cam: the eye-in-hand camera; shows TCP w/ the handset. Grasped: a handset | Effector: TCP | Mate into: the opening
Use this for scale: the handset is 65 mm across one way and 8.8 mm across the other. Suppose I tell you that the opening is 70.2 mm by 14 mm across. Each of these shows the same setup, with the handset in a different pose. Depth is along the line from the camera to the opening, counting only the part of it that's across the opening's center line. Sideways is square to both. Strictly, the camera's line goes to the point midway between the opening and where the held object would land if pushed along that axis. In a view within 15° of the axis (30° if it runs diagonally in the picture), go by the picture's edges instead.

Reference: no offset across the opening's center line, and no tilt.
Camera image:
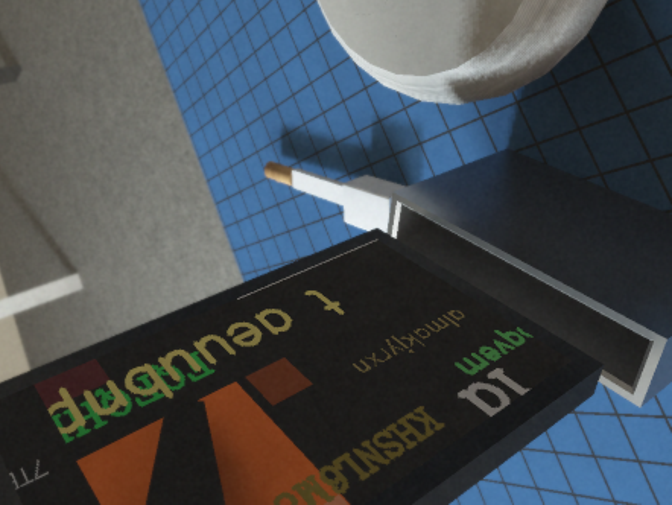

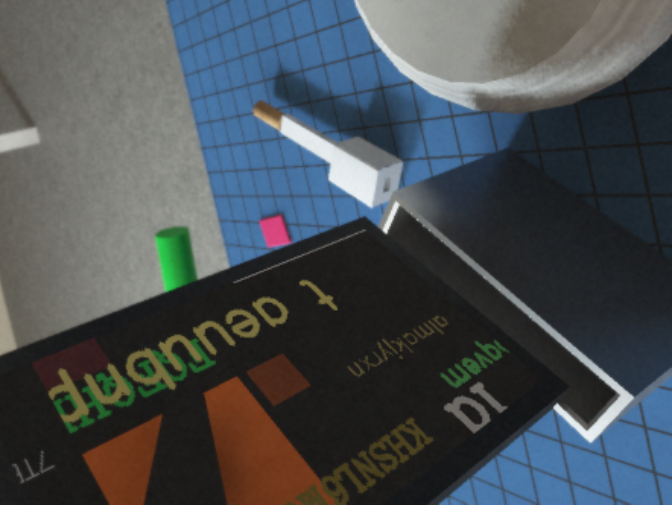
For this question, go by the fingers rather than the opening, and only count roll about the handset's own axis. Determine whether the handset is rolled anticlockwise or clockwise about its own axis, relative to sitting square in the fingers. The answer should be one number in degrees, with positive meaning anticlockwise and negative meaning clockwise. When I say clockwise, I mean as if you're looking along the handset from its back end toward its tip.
-13
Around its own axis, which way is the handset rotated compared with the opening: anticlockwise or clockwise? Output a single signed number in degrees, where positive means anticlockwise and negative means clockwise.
1
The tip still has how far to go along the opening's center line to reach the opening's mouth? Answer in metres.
0.011 m

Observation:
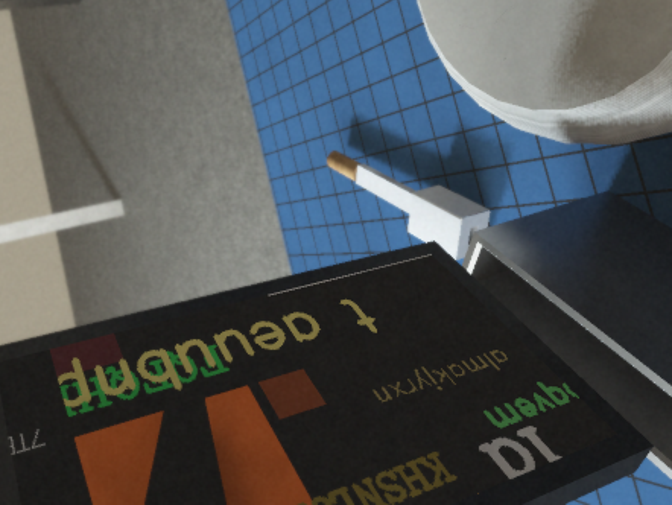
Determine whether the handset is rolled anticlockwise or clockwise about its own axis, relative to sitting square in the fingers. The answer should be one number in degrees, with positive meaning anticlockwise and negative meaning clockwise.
-7
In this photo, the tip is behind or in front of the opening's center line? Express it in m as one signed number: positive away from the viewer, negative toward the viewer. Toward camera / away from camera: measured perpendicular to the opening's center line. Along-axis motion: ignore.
0.001
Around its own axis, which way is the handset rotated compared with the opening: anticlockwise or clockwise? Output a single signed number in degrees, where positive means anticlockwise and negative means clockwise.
0
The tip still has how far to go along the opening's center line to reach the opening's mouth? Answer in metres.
0.013 m

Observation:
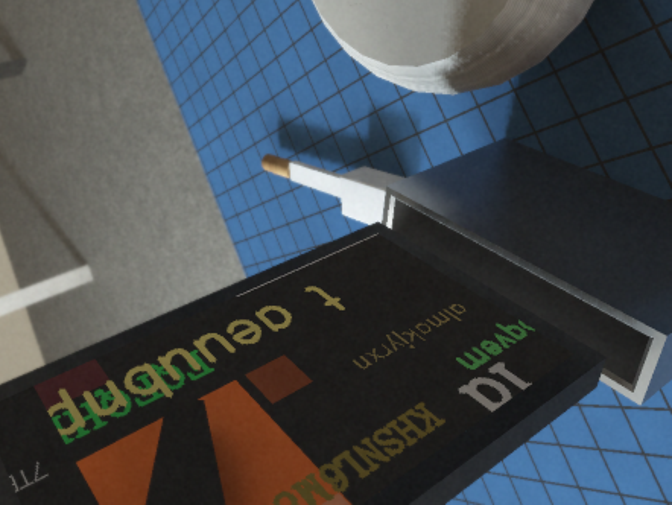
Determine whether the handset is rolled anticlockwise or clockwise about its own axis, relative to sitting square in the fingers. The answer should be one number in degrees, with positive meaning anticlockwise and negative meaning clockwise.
0
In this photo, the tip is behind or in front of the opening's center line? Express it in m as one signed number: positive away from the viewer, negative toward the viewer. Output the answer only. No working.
0.002
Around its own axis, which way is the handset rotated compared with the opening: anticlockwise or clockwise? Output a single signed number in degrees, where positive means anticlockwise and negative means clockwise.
0
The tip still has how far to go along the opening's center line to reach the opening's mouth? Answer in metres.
0.007 m

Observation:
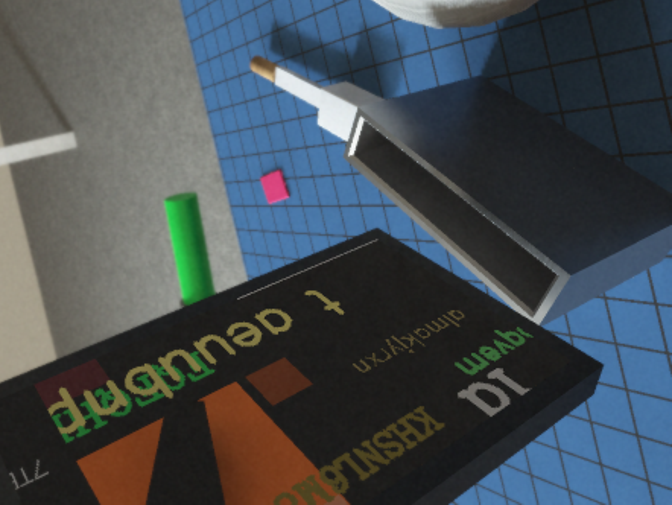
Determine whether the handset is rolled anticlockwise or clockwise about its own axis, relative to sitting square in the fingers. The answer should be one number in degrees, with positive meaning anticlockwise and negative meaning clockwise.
0
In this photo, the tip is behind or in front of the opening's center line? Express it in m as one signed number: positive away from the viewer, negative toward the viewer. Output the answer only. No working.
-0.006
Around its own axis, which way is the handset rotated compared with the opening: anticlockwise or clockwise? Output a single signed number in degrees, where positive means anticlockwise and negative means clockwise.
13
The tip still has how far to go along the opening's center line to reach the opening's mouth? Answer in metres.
0.011 m

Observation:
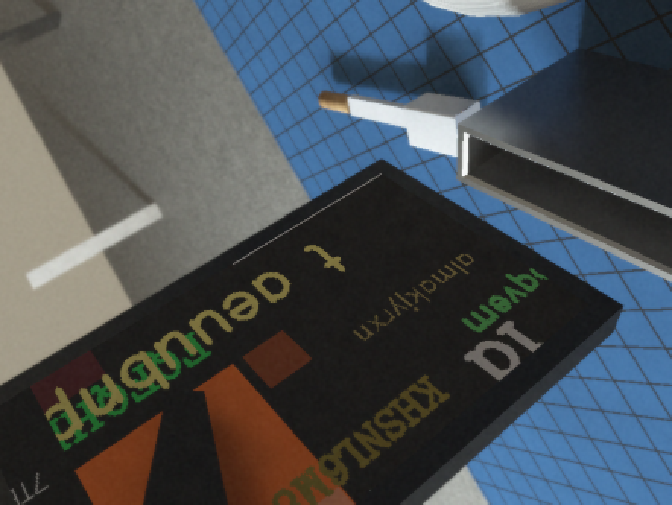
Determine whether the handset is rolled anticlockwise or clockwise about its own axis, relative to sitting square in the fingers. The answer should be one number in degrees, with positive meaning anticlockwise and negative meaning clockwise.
-6
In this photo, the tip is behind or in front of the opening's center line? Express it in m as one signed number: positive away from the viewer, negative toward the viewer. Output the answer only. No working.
0.002
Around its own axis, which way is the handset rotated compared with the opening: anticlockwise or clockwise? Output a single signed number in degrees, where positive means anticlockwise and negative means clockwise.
-6
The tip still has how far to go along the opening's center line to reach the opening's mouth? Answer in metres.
0.027 m

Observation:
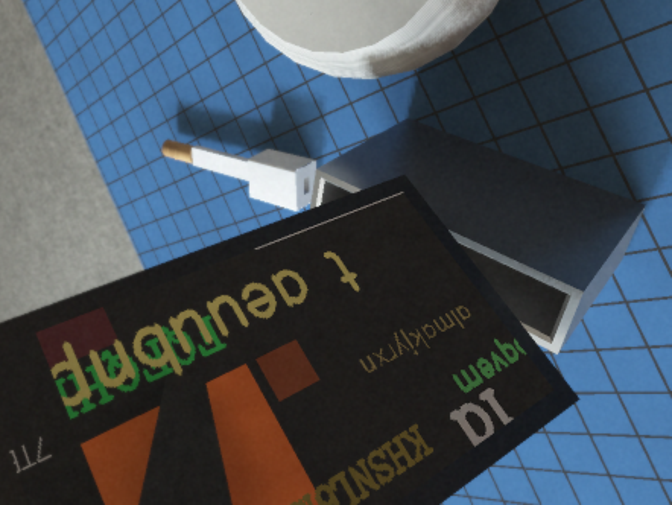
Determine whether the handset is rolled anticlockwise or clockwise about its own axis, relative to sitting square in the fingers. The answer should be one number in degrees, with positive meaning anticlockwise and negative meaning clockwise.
-30
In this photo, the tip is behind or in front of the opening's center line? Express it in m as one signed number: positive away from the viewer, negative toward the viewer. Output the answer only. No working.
-0.009
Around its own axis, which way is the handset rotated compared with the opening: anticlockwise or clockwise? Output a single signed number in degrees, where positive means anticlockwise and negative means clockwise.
-27
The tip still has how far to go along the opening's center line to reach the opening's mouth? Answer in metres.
0.007 m

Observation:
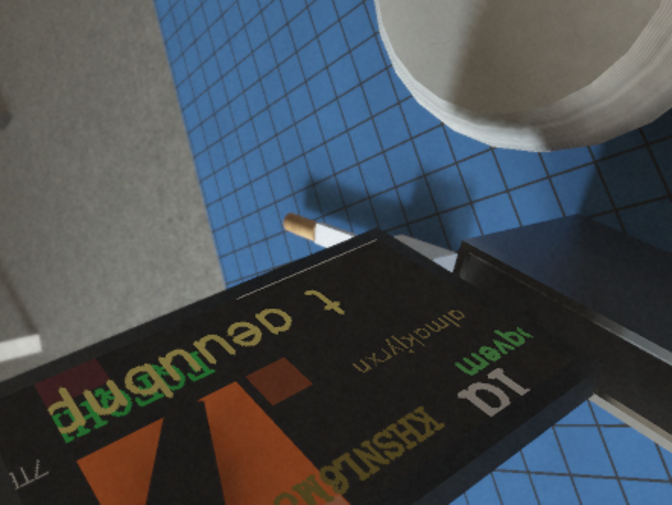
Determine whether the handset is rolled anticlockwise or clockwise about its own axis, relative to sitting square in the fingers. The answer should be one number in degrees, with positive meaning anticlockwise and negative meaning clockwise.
0
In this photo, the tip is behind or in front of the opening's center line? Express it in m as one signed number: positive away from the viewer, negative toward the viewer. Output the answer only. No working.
0.021
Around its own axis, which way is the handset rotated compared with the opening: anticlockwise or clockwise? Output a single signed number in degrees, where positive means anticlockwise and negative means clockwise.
-2
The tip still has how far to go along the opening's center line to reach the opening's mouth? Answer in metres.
0.003 m
